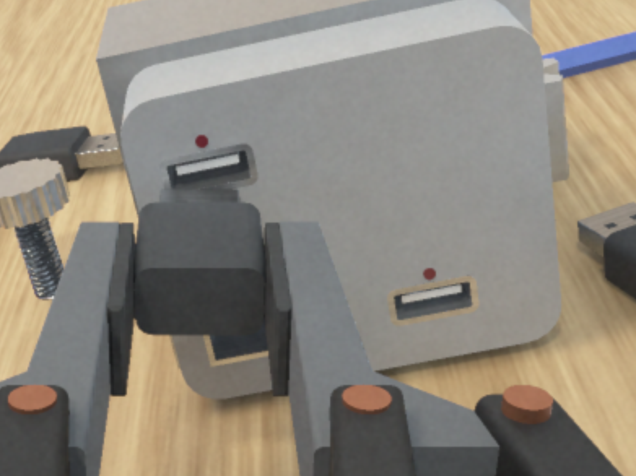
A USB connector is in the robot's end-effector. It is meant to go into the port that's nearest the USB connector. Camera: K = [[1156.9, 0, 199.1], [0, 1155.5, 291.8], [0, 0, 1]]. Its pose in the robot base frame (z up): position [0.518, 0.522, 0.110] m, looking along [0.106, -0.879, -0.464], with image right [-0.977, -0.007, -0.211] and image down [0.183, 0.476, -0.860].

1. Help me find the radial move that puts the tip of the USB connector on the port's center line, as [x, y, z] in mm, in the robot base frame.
[-2.4, 0.0, 4.1]
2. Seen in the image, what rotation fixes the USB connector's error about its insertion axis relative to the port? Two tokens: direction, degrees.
anticlockwise 12
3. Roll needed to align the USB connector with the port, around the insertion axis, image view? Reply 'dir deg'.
ccw 12
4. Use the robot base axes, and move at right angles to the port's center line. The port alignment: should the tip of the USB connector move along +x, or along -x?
-x
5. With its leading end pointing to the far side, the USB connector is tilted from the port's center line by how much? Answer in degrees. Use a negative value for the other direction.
2
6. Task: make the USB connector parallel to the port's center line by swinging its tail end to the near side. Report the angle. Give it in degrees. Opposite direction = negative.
-2
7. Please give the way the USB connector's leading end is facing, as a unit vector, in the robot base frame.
[0.01, -1.00, -0.03]
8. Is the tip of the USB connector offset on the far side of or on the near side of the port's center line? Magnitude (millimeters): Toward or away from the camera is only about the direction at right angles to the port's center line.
far side, 4.4 mm
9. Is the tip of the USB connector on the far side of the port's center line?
yes
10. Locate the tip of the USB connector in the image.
(199, 202)
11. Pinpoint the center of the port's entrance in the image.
(208, 172)
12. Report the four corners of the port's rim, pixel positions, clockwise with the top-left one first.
(166, 165), (245, 149), (251, 178), (173, 194)
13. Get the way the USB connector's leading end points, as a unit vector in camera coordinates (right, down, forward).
[0.00, -0.44, 0.90]
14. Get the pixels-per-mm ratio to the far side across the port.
6.1
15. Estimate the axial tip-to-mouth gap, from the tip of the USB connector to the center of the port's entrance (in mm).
1.2 mm
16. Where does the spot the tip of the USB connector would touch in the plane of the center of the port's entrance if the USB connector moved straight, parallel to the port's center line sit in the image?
(199, 199)
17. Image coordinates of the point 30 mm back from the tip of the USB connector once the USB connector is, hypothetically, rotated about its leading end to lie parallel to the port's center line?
(201, 295)
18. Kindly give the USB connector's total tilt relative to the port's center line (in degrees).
2 degrees
